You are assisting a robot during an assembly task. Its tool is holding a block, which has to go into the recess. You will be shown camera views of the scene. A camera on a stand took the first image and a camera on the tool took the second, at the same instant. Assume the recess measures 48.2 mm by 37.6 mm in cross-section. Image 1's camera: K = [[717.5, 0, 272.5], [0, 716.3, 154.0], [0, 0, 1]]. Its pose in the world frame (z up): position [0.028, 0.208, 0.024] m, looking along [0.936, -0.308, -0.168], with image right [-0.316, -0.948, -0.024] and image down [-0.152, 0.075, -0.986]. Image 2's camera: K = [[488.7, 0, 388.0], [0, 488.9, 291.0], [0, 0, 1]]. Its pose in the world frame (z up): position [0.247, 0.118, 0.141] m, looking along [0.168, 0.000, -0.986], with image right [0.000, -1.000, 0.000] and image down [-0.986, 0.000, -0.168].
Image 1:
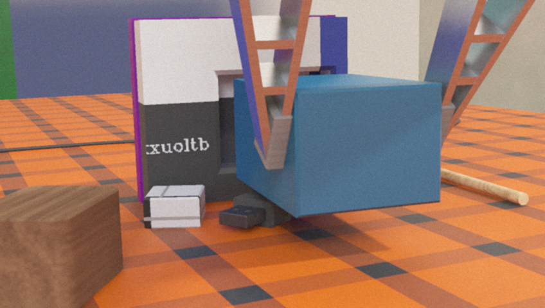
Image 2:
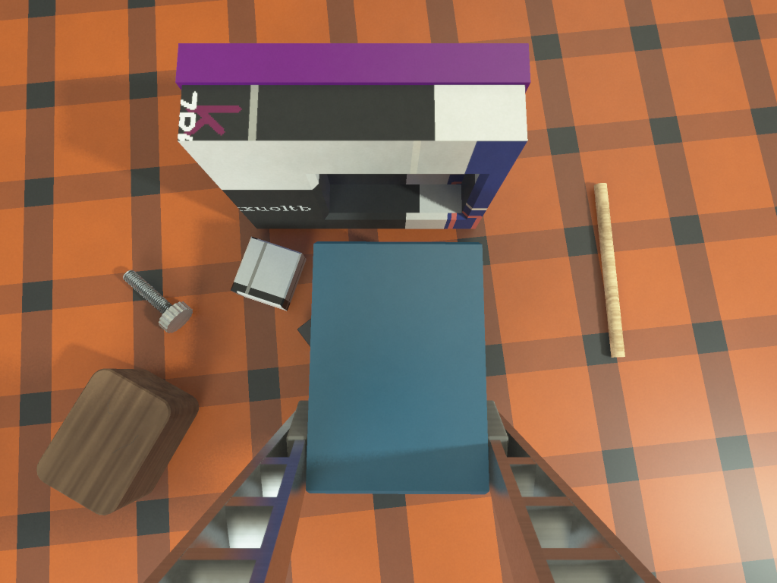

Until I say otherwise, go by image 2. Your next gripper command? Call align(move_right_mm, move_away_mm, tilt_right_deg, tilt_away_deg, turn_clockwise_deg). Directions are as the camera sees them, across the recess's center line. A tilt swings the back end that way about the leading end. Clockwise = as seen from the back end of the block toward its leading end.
align(-0.1, -0.1, 0, 0, 0)
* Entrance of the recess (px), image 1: x=277, y=119
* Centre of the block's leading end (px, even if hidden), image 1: x=294, y=124
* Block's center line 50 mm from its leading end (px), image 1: x=347, y=141
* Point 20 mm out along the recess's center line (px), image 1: x=294, y=124
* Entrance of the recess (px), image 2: x=396, y=199
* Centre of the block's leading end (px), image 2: x=396, y=256
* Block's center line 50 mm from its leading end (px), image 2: x=396, y=418
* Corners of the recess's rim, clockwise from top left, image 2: x=313, y=176, x=481, y=176, x=462, y=218, x=329, y=218
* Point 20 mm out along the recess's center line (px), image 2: x=396, y=259
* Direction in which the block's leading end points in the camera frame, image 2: [0.00, -0.99, 0.17]
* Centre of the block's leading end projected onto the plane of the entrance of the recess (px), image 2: x=396, y=199
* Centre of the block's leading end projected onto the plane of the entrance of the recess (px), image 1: x=278, y=119
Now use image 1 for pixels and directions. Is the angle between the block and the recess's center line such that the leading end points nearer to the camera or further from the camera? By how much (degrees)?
0°
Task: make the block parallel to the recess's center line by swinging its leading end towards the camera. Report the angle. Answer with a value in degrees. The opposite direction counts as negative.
0
